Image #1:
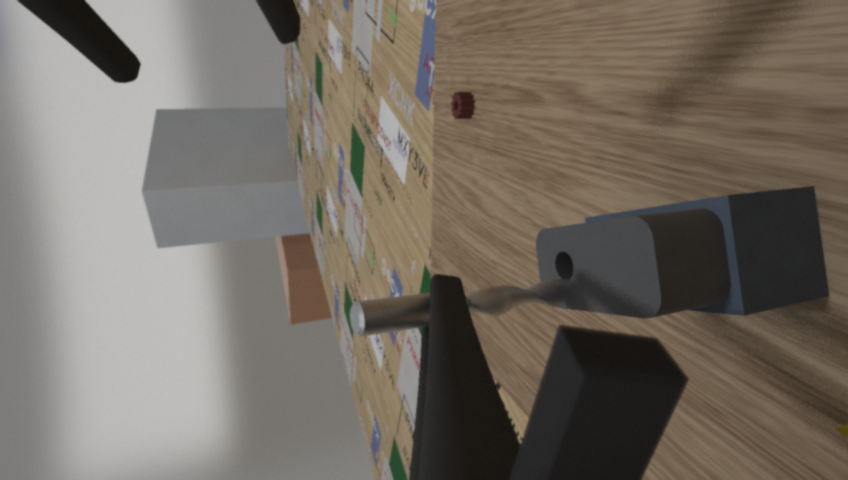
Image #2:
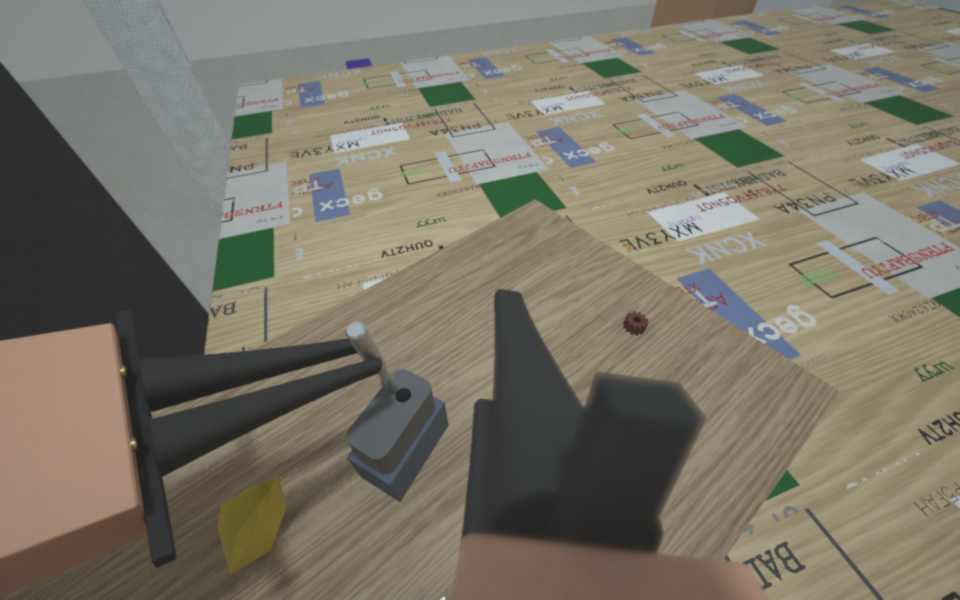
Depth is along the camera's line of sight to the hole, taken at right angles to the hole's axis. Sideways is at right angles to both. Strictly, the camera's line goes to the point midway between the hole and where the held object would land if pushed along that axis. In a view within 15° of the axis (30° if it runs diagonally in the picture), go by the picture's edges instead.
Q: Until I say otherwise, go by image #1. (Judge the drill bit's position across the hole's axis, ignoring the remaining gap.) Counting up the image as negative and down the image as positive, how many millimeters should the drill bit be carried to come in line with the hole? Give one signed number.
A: -9 mm

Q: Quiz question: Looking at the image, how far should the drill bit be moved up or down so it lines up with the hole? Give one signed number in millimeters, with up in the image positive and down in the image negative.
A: +9 mm

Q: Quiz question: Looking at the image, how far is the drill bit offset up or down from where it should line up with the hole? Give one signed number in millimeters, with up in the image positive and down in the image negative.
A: -9 mm

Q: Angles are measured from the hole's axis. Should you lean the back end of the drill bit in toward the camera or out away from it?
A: away

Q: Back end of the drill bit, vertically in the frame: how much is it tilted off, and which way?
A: 2°, up

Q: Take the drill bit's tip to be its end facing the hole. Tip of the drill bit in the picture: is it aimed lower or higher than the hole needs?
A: lower

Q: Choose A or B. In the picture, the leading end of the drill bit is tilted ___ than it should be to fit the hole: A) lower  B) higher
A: A
